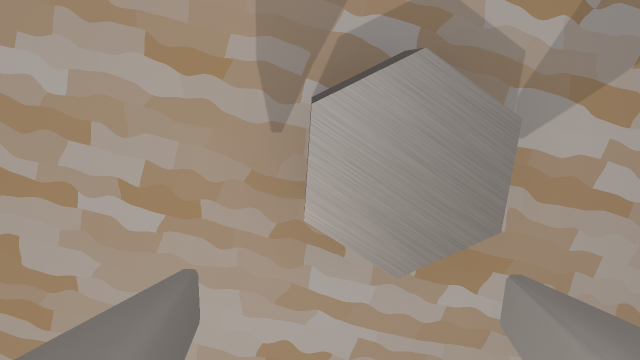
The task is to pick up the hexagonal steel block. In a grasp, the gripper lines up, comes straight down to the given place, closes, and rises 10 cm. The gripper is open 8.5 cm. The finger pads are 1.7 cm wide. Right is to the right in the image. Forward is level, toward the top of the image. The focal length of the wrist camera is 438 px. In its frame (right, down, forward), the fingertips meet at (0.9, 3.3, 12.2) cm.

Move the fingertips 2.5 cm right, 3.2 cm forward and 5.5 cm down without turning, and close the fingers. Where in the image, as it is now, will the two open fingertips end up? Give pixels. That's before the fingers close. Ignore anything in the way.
(296, 147) and (516, 152)

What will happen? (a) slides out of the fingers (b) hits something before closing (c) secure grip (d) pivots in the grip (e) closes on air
c

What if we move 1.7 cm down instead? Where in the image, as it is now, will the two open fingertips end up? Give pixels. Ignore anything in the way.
(212, 268) and (480, 273)

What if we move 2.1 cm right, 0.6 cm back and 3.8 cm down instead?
(284, 257) and (514, 261)
